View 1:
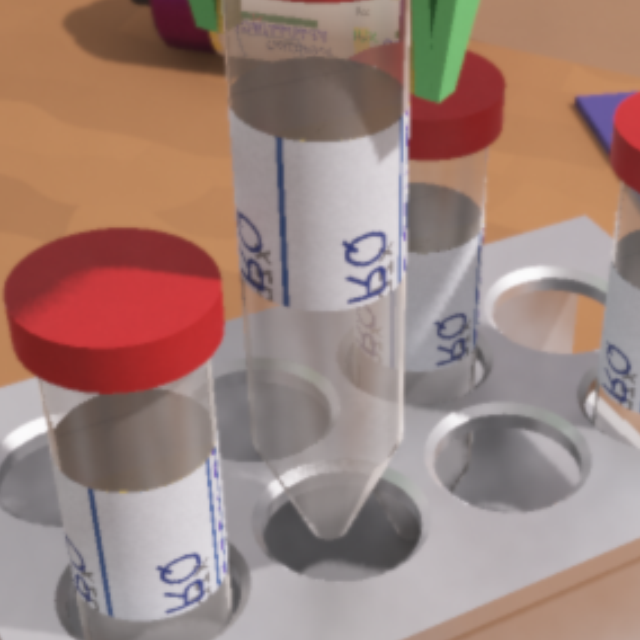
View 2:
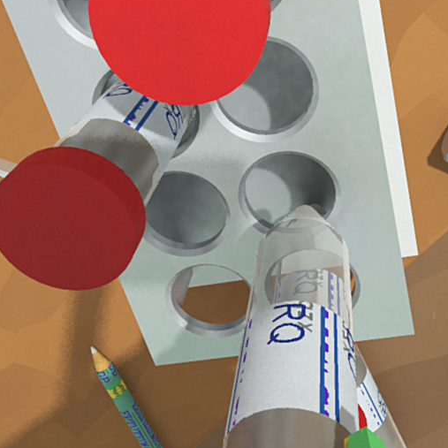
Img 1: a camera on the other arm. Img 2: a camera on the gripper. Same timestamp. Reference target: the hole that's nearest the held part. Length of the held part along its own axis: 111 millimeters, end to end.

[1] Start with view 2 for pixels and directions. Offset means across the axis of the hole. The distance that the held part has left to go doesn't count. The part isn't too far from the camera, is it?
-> Yes, it is.
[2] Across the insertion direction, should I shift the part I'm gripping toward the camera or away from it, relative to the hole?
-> I should shift it toward the camera.
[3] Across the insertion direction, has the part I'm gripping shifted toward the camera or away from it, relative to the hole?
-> It has shifted away from the camera.
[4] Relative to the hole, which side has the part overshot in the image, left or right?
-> Right
